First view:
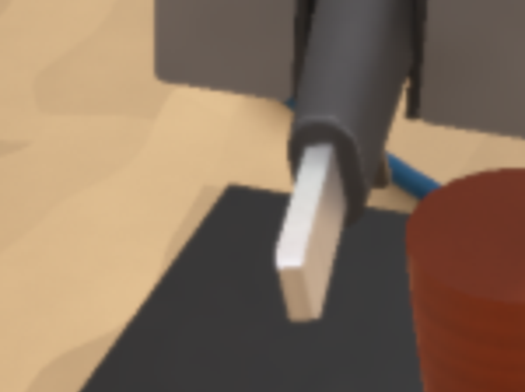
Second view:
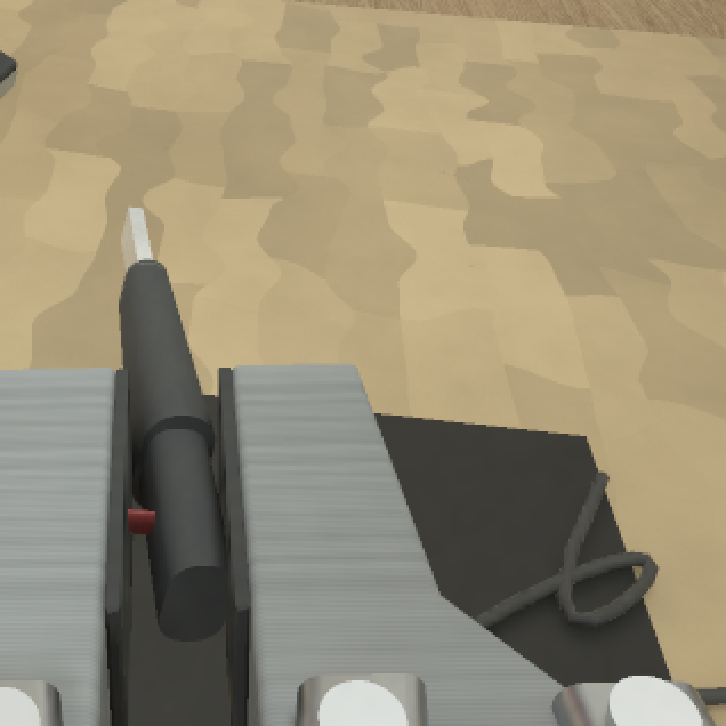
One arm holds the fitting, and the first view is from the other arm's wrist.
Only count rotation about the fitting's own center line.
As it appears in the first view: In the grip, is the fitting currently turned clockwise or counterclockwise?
Counterclockwise

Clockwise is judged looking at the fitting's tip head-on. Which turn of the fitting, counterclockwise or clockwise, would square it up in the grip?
Clockwise

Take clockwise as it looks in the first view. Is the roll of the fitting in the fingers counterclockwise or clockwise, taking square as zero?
Counterclockwise
